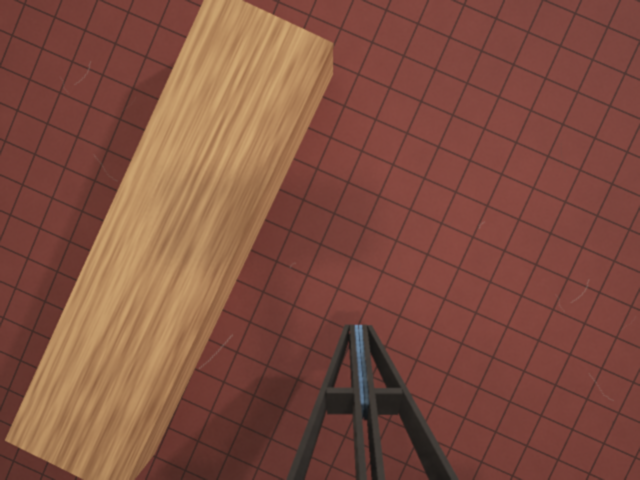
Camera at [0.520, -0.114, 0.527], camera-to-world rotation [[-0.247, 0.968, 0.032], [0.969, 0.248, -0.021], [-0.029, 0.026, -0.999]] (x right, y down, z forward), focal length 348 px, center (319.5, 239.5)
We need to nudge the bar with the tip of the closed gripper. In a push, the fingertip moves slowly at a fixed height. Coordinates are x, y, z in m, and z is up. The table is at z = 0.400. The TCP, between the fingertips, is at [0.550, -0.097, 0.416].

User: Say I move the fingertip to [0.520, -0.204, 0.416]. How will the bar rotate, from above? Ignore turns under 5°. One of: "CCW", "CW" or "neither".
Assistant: CCW
